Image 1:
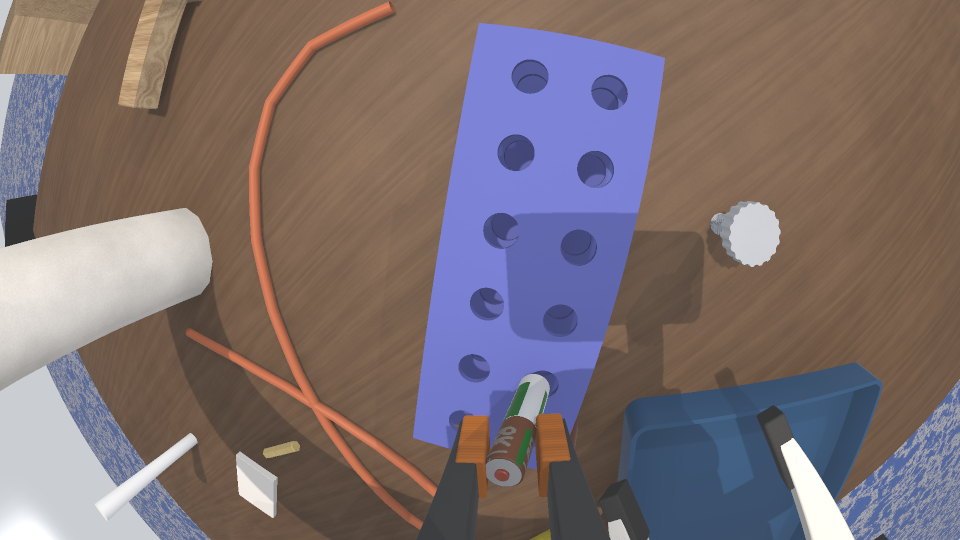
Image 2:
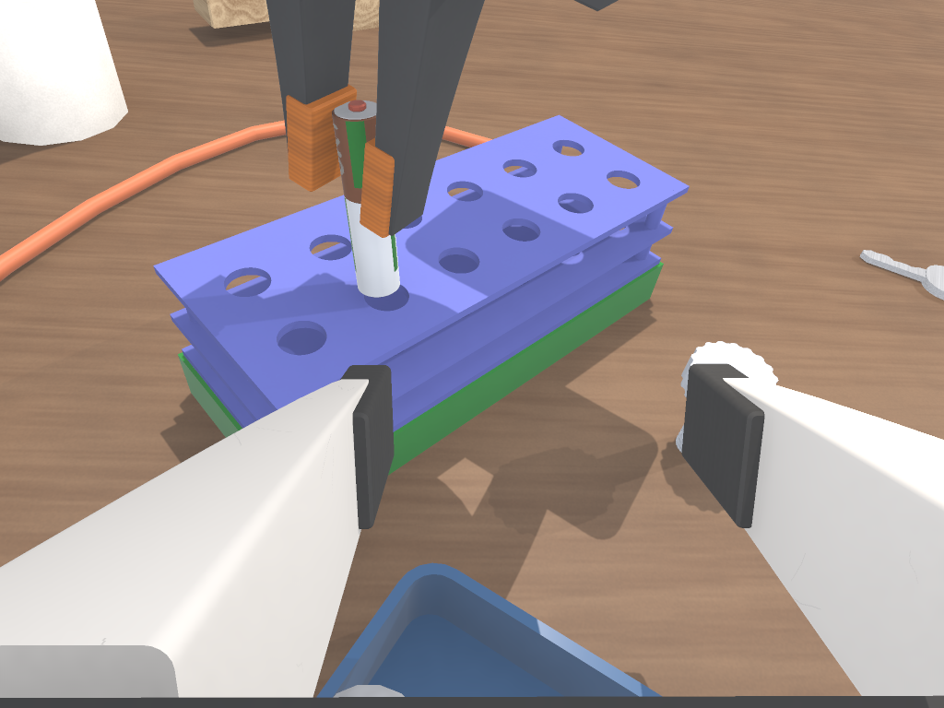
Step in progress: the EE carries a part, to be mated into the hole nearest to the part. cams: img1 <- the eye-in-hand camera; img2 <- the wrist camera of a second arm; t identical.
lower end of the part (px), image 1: (534, 386)
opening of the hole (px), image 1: (542, 384)
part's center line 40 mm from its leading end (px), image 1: (506, 463)
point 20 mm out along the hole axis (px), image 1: (539, 417)
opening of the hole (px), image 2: (386, 295)
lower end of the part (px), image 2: (379, 285)
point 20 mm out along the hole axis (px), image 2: (386, 229)
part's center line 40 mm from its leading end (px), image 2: (359, 128)
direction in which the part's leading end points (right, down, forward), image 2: [0.00, 0.74, 0.67]
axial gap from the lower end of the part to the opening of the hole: 1.8 mm
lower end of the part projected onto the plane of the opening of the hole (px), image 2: (379, 291)
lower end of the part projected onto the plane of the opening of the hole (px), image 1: (534, 384)
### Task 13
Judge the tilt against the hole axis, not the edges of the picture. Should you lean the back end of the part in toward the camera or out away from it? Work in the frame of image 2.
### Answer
toward
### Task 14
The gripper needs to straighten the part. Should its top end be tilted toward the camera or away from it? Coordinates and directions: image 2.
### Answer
toward
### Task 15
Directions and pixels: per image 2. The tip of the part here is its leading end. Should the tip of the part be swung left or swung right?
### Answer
It should be swung left.
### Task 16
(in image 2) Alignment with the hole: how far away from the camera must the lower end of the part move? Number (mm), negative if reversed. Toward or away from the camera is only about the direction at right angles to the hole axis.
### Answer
-1.8
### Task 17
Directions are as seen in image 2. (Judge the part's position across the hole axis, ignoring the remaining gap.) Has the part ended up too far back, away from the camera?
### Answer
Yes
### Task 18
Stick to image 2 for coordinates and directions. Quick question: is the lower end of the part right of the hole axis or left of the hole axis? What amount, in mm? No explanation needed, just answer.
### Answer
left, 1.9 mm
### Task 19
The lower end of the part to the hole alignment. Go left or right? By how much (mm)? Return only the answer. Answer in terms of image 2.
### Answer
right, 1.9 mm
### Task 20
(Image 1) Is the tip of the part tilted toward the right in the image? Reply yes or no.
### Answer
yes
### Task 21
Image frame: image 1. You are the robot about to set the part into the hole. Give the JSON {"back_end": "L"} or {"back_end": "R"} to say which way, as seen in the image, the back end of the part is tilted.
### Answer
{"back_end": "L"}
